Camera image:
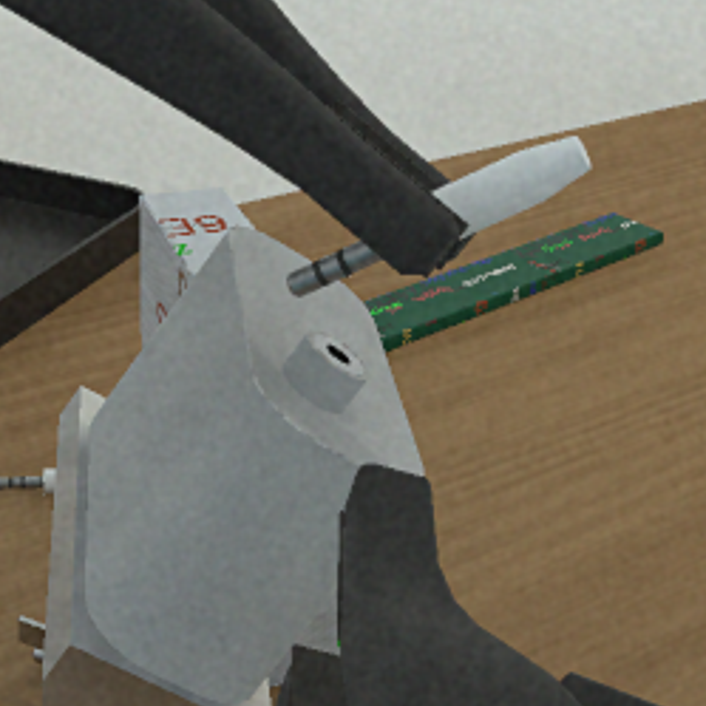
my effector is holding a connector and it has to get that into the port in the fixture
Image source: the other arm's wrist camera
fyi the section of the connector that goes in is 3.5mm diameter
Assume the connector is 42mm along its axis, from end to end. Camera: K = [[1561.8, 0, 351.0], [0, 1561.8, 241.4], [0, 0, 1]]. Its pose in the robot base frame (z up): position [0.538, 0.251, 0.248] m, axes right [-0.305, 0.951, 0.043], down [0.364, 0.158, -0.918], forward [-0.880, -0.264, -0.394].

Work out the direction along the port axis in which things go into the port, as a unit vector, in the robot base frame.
[0.24, -0.49, -0.84]
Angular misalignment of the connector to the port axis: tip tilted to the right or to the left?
left
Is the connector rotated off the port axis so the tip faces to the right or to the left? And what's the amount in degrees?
left, 27°
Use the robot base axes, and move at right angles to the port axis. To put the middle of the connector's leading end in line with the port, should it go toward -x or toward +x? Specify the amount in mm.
-x, 18.2 mm
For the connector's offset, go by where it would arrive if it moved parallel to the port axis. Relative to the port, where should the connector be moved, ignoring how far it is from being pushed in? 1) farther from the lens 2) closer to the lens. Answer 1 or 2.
1
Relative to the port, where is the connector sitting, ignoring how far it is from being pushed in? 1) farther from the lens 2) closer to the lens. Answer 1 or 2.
2
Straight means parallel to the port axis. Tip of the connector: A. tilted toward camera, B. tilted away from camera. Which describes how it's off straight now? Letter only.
B
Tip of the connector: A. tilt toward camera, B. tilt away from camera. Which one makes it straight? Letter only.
A
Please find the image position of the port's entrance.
(338,354)
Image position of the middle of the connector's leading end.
(291,287)
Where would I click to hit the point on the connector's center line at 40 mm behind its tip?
(570,158)
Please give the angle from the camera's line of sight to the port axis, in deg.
72°
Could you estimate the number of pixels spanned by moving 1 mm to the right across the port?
7.0
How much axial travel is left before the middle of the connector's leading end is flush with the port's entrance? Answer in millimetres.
9.6 mm
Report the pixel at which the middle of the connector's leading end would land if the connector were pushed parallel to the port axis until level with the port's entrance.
(249,343)
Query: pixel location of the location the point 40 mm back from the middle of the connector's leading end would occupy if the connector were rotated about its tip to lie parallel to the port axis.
(475,38)
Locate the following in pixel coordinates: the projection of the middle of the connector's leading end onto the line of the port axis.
(377,303)
